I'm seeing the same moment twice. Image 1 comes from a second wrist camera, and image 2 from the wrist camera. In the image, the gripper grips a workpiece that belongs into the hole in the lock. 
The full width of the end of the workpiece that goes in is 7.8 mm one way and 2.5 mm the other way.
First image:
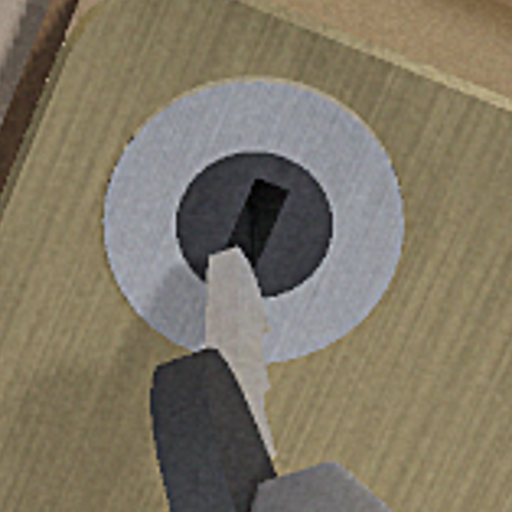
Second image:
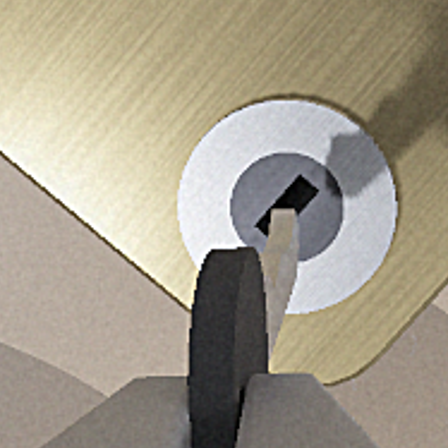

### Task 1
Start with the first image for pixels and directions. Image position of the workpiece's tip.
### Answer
(240, 281)
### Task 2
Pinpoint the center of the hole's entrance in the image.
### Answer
(254, 225)
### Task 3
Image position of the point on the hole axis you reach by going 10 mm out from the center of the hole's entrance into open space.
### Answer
(252, 267)
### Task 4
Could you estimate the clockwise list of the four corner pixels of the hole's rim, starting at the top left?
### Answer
(255, 176), (290, 190), (253, 273), (219, 261)
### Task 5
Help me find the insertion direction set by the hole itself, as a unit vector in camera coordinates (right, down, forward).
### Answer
[-0.07, -0.28, 0.96]
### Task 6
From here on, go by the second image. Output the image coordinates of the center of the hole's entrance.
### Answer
(287, 208)
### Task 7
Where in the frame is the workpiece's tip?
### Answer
(287, 236)
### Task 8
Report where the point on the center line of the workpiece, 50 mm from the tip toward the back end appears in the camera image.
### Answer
(220, 408)
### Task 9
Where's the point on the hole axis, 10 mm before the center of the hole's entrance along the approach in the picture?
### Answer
(280, 228)
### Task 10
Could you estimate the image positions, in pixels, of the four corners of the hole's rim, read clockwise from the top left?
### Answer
(299, 173), (320, 190), (274, 242), (254, 225)
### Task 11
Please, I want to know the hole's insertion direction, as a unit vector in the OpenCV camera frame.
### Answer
[0.02, -0.14, 0.99]
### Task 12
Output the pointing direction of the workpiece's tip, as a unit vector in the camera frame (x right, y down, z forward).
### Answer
[0.05, -0.16, 0.99]
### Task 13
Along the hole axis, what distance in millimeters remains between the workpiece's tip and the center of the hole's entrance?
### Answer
12.7 mm
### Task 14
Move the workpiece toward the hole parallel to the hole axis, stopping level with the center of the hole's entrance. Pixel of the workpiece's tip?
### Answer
(295, 209)
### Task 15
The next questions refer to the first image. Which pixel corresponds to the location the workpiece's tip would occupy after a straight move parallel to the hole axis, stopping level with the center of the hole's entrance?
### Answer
(243, 227)
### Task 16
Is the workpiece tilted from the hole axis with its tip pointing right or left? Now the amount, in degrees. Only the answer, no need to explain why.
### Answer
left, 1°
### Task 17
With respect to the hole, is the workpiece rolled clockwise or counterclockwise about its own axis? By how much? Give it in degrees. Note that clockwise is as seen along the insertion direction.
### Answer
counterclockwise, 42°
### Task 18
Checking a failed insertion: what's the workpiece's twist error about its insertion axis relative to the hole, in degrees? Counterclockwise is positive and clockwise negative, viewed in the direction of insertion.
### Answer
42°
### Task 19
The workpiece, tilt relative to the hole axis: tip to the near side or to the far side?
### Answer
far side
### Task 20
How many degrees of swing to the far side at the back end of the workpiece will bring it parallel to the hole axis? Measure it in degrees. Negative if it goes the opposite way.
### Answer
2
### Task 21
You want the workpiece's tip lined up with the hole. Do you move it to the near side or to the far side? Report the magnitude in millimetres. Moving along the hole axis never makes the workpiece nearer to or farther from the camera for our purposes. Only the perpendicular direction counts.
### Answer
near side, 0.2 mm
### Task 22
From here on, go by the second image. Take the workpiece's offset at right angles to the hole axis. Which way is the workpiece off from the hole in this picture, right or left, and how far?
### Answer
Right, 1.0 mm
